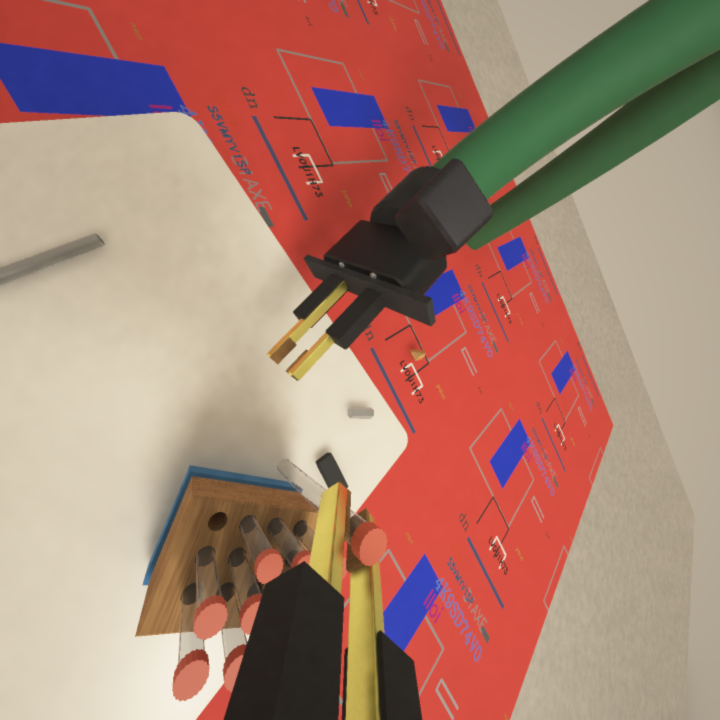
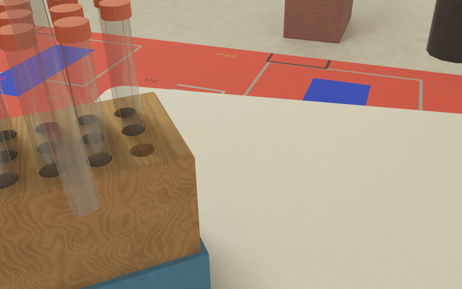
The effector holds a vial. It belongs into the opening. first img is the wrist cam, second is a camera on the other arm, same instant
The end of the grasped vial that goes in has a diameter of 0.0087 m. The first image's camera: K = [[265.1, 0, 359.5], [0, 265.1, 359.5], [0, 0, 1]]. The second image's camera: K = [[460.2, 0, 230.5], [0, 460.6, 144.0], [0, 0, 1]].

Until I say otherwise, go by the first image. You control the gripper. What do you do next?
Tilt the vial's tail end 6° toward the top of the picture, pivoting on its tip. Shift the vial 33.0 mm to the left and 26.8 mm toward the bottom of the picture. Then push it straight in.
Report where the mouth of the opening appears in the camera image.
x=217, y=521
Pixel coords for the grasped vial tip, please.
x=283, y=465
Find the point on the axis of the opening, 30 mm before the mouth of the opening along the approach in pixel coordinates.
x=223, y=544
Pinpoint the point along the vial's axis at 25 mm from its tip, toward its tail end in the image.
x=297, y=478
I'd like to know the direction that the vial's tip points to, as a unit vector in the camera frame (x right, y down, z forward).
[-0.54, 0.06, 0.84]
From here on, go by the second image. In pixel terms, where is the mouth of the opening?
x=142, y=150
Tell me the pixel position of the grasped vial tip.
x=86, y=207
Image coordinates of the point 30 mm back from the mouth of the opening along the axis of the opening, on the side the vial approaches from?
x=132, y=78
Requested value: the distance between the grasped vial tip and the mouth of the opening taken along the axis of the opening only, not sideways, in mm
6.4
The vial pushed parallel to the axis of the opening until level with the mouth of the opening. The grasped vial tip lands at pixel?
x=89, y=223
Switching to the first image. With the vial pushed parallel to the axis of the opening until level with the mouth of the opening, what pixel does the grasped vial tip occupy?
x=280, y=463
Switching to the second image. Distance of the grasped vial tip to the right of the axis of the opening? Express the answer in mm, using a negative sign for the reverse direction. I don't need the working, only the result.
-21.5
